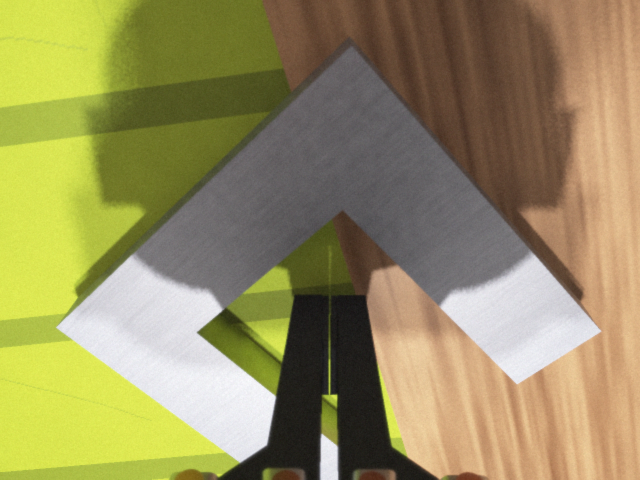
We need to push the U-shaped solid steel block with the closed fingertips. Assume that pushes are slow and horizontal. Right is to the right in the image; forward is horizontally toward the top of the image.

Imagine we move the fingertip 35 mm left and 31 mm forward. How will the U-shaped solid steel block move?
It slides along with almost no turn.

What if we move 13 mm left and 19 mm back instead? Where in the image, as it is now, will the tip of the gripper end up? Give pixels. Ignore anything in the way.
[282, 378]
